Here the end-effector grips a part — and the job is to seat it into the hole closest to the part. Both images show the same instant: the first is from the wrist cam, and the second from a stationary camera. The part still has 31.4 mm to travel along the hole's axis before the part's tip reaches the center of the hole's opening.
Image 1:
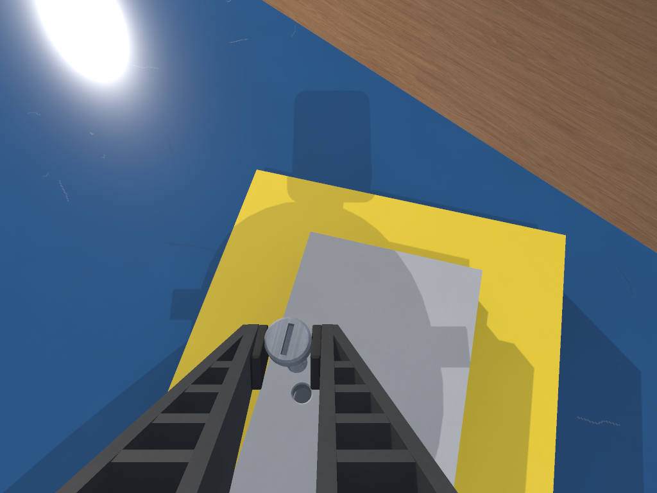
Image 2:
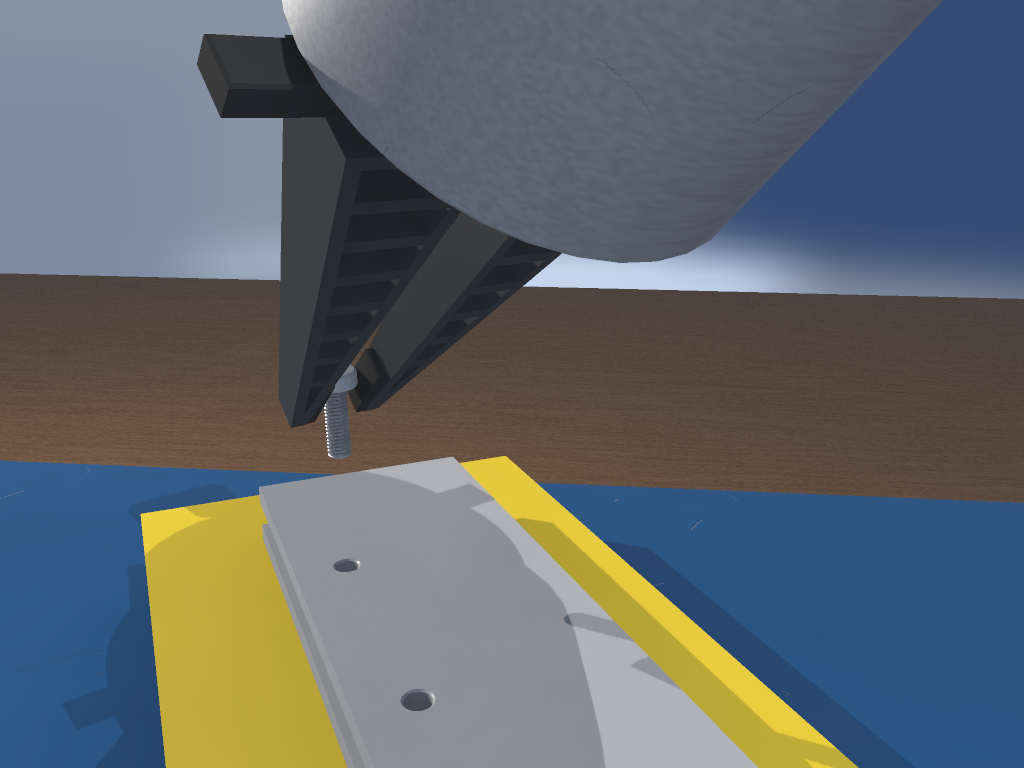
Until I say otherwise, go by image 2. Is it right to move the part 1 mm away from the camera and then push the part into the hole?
Not yet. That move goes the wrong way. Tilt the part's rear end 4 deg away from the camera, pivoting on its tip. Shift the part 1 mm toward the camera. Then push it straight in.
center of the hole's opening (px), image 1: (301, 393)
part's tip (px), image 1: (297, 362)
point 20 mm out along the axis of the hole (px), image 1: (299, 376)
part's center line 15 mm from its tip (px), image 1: (291, 347)
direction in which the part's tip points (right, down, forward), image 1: [0.05, 0.45, 0.89]
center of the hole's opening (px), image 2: (347, 565)
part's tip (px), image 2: (339, 453)
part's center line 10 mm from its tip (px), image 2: (336, 417)
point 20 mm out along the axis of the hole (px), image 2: (343, 496)
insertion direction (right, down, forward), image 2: [-0.01, 0.95, 0.31]
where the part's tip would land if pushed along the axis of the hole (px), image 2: (345, 564)
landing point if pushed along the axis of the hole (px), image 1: (301, 390)
